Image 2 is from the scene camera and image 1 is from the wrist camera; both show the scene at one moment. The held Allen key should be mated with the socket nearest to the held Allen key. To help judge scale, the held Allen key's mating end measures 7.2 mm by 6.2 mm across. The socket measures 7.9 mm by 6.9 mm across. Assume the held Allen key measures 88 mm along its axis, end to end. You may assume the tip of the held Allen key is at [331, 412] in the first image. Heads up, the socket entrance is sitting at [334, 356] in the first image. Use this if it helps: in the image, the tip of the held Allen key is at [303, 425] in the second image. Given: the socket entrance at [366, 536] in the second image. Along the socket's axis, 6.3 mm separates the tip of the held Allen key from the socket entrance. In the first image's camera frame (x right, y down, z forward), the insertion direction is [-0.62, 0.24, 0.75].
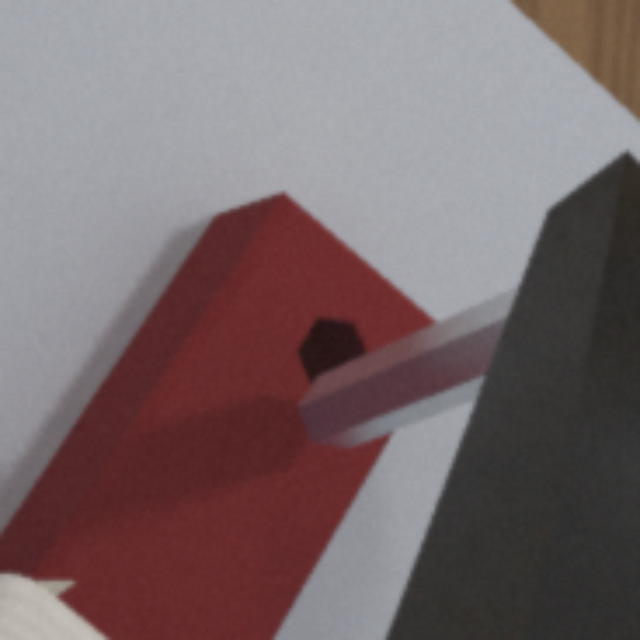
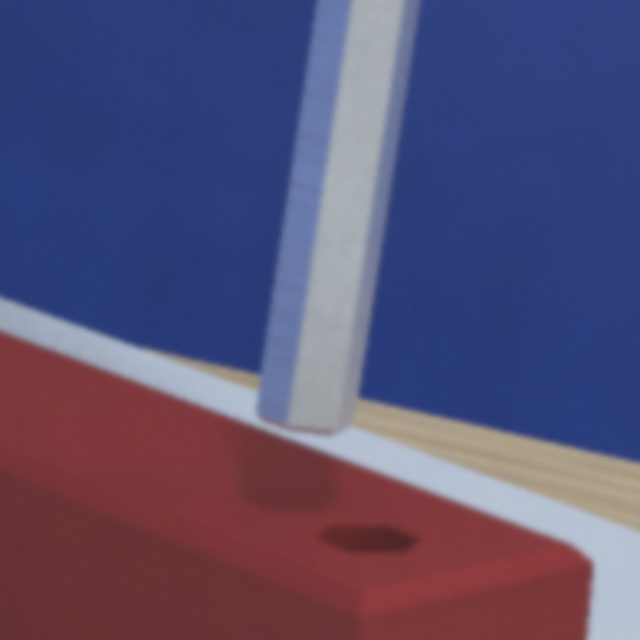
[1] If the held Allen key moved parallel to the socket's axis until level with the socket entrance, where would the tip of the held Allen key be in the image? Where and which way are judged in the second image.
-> [298, 510]

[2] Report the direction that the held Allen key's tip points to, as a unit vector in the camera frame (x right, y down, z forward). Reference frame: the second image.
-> [-0.17, 0.95, 0.26]

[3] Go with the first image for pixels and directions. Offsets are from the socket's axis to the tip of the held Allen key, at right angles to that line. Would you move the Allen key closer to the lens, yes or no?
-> No

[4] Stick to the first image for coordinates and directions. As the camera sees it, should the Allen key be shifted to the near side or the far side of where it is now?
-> the far side

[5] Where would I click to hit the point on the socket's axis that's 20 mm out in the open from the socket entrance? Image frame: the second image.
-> [385, 260]

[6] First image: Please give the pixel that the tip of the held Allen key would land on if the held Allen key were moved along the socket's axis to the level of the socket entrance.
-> [297, 419]

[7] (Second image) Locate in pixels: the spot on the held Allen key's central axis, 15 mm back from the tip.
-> [335, 218]

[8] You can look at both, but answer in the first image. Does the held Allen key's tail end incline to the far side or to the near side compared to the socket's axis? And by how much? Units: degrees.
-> 6° to the near side

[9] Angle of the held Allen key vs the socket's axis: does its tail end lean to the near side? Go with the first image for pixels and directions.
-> Yes

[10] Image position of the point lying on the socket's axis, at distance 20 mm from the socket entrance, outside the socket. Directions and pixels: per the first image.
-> [447, 331]

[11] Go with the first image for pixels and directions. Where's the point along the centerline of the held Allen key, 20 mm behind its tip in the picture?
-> [425, 374]

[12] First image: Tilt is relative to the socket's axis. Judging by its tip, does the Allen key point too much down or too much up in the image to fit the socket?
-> down

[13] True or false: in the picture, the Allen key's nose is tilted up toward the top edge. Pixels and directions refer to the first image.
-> False

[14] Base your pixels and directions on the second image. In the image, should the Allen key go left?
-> No

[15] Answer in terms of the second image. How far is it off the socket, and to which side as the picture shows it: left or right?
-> 5.0 mm to the left
